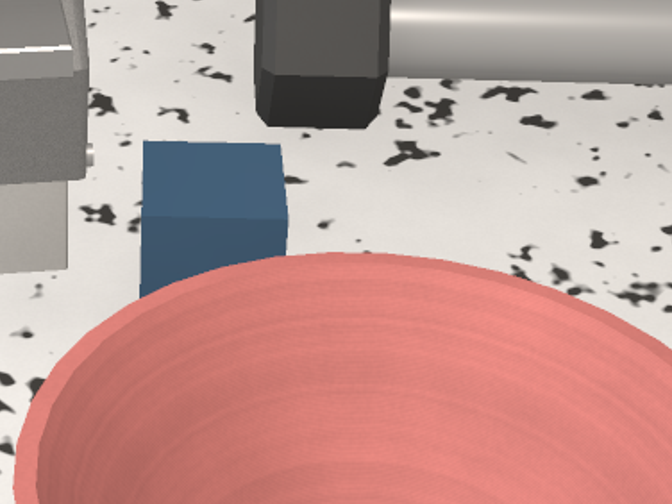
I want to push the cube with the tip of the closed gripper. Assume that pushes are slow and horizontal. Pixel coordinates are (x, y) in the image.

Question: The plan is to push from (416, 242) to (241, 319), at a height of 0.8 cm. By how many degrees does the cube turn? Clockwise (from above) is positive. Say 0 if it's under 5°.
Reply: 24
